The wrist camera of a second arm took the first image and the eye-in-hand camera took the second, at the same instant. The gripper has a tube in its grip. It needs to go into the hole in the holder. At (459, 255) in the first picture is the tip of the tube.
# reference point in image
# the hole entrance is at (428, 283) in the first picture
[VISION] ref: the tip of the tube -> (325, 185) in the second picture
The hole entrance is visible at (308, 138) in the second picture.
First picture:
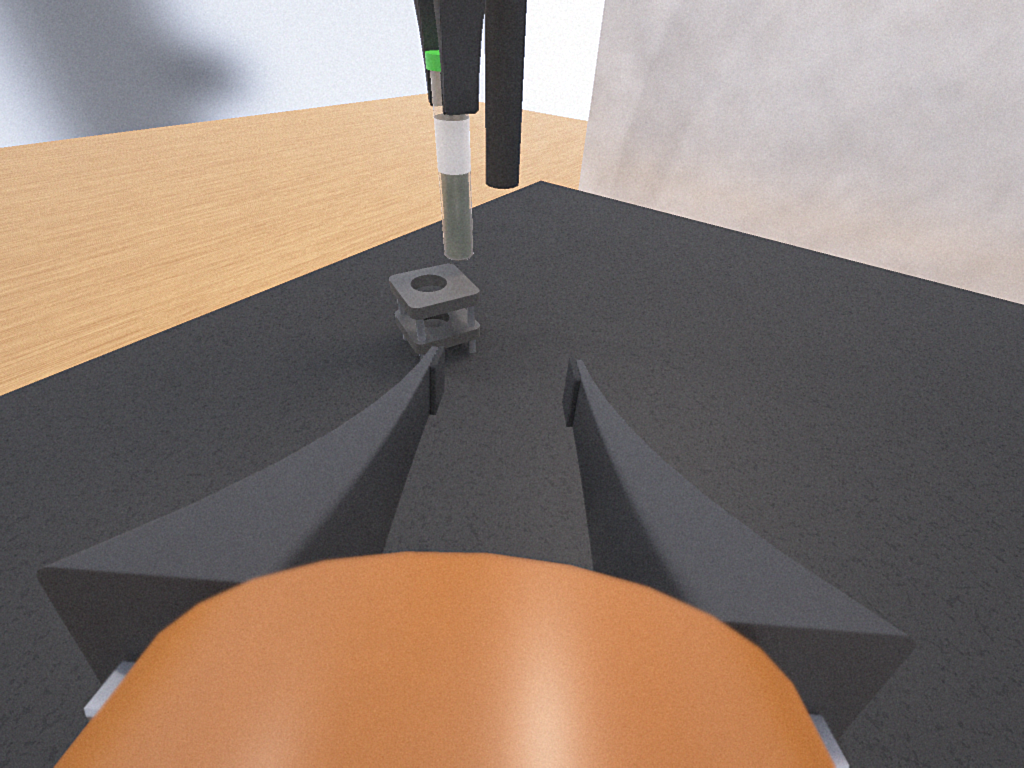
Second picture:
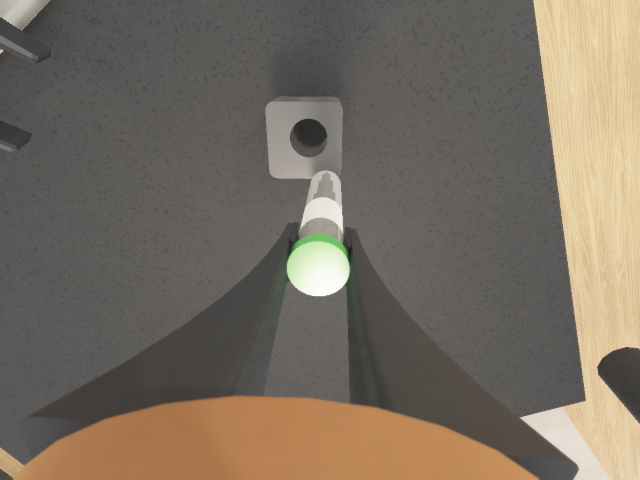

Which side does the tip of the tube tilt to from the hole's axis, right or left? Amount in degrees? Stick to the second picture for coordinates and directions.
right, 1 deg
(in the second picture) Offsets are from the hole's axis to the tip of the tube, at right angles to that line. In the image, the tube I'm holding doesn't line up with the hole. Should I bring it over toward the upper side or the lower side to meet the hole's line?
upper
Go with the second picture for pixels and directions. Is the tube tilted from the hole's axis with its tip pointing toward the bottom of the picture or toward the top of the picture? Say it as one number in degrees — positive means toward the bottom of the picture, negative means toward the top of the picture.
1
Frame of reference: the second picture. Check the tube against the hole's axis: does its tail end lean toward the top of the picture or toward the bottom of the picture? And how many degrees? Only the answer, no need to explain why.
up, 1 deg
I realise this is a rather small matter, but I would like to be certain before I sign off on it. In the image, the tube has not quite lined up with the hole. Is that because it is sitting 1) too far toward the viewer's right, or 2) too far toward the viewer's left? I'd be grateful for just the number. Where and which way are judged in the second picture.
1
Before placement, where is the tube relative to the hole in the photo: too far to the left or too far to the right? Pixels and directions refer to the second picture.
It's too far to the right.
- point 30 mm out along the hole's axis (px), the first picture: (424, 236)
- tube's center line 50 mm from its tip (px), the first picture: (454, 173)
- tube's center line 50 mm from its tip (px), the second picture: (323, 214)
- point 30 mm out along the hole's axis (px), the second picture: (305, 149)
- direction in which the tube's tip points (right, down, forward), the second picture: [0.02, -0.45, 0.89]
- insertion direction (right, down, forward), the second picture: [0.01, -0.47, 0.88]
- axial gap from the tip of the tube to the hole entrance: 9.1 mm
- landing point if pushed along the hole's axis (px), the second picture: (325, 180)
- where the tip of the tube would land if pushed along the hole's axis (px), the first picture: (459, 267)
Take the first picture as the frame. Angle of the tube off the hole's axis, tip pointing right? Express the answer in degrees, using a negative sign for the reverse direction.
1
